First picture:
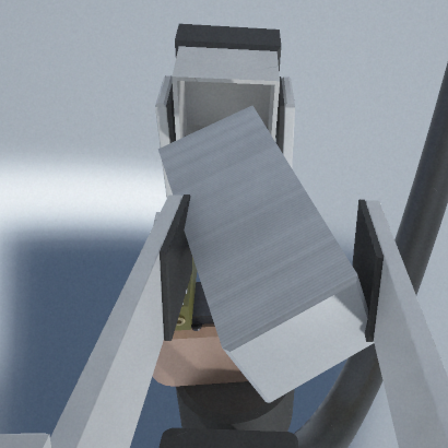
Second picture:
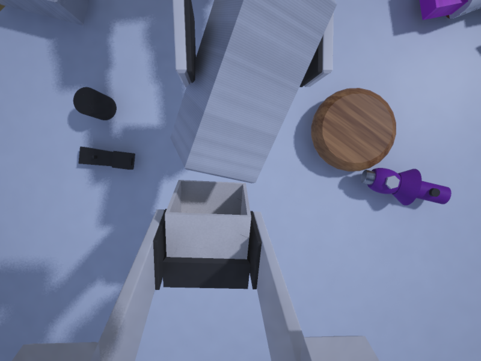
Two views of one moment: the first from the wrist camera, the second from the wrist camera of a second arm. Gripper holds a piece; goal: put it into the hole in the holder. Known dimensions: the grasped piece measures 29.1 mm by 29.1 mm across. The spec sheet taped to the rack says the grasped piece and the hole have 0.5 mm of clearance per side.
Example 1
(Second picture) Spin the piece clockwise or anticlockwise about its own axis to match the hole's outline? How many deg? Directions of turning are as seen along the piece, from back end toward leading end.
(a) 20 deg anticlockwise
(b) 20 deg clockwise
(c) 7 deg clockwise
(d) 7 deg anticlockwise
b
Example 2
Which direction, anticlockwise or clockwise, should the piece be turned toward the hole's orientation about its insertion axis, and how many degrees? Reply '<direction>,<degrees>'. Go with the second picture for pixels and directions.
clockwise,20
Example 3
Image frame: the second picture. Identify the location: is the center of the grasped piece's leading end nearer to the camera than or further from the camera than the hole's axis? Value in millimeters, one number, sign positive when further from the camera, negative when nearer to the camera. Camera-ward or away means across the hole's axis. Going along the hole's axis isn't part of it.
-2.0
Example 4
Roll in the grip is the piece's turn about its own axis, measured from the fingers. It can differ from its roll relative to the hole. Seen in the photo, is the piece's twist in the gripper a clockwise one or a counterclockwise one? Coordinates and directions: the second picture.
It's a counterclockwise twist.
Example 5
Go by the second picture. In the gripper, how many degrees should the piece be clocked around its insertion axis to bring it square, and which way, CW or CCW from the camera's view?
18° CW
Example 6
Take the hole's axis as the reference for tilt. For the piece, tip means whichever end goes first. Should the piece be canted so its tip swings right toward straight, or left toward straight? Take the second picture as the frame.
Right
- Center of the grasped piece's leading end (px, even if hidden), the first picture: (222, 159)
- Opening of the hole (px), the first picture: (226, 122)
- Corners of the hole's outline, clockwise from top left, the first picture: (176, 80), (275, 84), (269, 158), (181, 157)
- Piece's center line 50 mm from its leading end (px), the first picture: (281, 285)
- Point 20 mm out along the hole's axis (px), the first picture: (224, 161)
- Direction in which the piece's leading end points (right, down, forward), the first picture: [-0.41, -0.57, 0.71]
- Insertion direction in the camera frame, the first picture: [-0.11, -0.61, 0.79]
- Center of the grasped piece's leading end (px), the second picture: (210, 161)
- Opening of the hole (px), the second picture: (210, 196)
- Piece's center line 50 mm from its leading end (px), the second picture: (259, 33)
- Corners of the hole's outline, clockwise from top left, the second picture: (181, 181), (243, 184), (247, 215), (169, 212)
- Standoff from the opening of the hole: 16.8 mm
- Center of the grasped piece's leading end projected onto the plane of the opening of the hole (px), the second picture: (209, 198)
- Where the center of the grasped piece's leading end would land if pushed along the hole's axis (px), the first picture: (224, 127)
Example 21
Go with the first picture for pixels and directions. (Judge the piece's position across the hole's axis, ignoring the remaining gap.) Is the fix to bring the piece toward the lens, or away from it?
Toward the lens, 2.1 mm.
